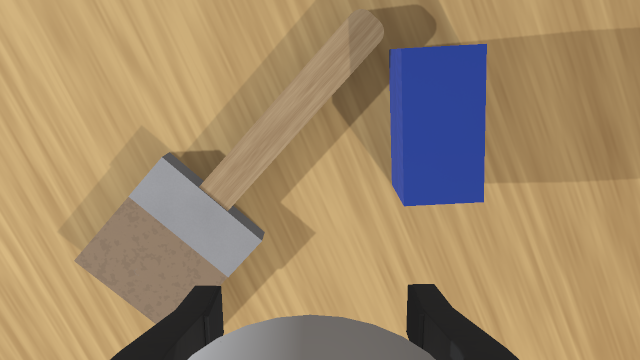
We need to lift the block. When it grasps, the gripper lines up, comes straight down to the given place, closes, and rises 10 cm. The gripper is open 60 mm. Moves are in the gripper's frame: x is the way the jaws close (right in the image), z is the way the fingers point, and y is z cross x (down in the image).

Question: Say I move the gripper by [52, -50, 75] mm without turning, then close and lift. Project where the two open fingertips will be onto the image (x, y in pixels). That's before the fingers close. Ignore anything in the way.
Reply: [365, 124] and [501, 123]

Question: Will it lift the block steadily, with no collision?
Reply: Yes.
